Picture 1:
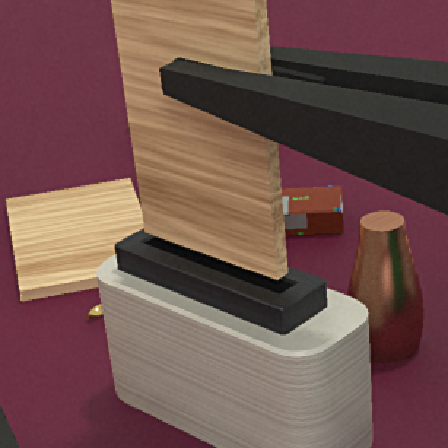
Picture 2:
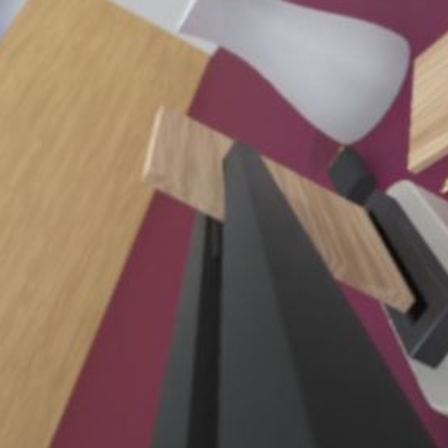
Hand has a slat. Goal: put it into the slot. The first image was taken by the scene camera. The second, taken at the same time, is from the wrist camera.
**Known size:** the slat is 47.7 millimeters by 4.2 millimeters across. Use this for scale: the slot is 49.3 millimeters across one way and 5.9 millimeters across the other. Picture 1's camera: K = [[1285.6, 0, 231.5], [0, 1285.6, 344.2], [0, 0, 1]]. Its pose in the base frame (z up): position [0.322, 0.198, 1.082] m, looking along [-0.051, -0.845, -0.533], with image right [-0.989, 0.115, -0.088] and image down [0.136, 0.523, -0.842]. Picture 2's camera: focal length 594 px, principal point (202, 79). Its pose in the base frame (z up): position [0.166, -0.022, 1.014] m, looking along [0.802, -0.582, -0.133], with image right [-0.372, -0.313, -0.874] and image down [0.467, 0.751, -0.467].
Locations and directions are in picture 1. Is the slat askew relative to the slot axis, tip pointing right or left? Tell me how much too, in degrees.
0°
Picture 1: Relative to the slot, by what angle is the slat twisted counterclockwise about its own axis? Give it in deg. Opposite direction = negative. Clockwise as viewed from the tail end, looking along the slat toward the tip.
0
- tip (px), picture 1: (213, 252)
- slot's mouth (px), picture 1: (215, 261)
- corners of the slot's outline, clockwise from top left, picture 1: (142, 241), (158, 232), (294, 282), (279, 292)
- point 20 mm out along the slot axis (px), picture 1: (208, 192)
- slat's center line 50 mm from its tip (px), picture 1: (192, 69)
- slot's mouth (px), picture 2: (389, 258)
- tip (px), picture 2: (381, 254)
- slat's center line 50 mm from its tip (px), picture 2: (229, 175)
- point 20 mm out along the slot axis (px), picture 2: (329, 228)
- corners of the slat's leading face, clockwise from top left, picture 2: (363, 208), (414, 300), (405, 313), (356, 219)
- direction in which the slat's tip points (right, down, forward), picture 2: [0.88, 0.47, 0.13]
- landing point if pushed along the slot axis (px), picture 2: (388, 257)
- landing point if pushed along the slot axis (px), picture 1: (214, 260)
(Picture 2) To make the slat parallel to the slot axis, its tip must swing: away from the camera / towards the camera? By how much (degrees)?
0°
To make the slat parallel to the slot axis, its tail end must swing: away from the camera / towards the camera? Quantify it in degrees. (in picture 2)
0°
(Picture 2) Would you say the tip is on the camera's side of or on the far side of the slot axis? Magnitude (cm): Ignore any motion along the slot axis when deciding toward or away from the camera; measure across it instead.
far side, 0.05 cm
